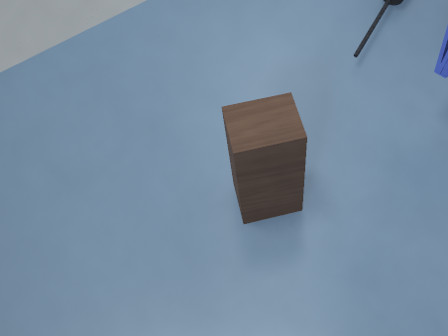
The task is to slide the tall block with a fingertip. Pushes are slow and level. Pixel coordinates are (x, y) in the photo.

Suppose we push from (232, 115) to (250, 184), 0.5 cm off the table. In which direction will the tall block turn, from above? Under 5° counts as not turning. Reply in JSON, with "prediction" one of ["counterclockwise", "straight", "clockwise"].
{"prediction": "counterclockwise"}
